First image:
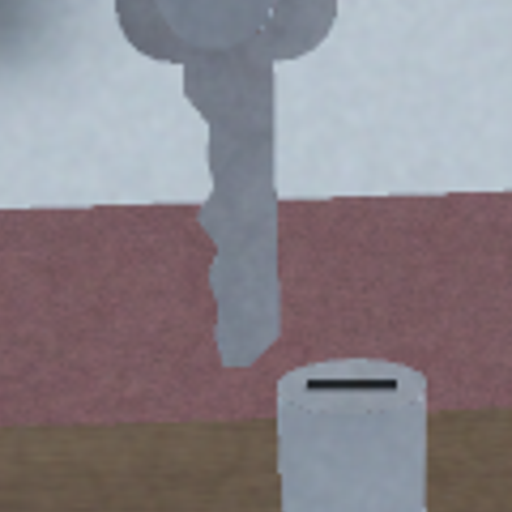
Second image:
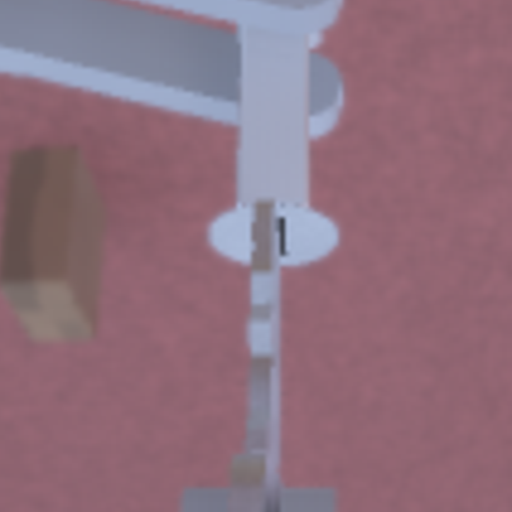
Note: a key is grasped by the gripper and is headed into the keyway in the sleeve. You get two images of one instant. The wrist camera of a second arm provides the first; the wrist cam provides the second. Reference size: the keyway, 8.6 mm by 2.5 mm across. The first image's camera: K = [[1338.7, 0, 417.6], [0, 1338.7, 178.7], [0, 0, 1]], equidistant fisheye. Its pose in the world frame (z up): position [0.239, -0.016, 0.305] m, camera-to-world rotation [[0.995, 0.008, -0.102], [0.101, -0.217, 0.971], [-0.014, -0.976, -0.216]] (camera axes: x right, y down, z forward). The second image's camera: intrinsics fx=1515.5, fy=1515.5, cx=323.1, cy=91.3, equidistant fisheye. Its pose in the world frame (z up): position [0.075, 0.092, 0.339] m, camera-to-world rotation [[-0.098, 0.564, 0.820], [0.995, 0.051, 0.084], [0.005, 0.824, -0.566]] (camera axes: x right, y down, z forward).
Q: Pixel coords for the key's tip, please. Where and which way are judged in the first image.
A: (237, 362)
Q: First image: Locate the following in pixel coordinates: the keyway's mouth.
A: (351, 385)
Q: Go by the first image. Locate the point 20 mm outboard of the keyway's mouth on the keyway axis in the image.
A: (345, 180)
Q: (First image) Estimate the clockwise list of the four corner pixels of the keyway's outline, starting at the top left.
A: (307, 381), (397, 380), (396, 390), (305, 390)
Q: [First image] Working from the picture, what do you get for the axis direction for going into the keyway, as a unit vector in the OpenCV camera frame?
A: [0.01, 0.98, 0.22]
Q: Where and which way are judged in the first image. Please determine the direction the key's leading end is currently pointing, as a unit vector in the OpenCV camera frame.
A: [0.00, 0.98, 0.22]
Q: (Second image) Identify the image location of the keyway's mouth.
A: (273, 236)
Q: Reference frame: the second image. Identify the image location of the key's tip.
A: (265, 207)
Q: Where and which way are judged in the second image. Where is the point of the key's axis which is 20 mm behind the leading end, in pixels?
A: (263, 387)
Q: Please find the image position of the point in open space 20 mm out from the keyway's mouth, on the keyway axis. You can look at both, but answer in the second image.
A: (271, 404)
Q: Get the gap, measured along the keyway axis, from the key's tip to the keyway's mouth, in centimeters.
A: 0.3
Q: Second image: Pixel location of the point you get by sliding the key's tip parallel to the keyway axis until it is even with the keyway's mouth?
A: (266, 185)
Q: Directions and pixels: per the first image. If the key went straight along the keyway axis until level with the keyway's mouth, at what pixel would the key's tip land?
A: (238, 387)
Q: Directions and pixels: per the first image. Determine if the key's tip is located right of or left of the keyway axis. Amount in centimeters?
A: 1.1 cm left
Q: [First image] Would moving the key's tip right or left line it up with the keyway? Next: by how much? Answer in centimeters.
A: 1.1 cm right
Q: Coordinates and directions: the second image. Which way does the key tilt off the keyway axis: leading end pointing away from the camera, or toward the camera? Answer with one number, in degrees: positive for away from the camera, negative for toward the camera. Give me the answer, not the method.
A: -1
